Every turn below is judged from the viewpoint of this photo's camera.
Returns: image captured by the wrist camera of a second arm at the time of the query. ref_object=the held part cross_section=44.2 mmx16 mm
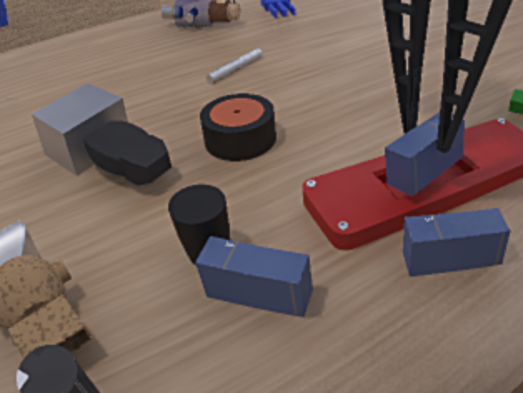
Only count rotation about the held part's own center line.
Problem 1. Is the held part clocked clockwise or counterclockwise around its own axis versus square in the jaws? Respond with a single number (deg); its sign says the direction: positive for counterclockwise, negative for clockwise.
4
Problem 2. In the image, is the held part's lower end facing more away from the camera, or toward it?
Away
